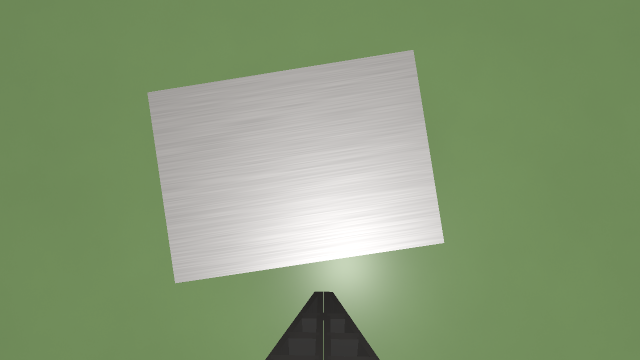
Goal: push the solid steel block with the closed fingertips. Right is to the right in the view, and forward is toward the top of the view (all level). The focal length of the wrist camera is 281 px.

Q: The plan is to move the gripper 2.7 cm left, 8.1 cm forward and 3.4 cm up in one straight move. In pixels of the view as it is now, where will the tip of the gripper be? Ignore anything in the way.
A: (249, 112)

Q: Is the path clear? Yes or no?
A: No

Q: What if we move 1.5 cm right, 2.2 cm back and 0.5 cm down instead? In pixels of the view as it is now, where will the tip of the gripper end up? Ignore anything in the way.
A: (353, 340)

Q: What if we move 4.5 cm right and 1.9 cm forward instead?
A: (418, 258)

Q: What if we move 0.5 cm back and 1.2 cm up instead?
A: (323, 321)
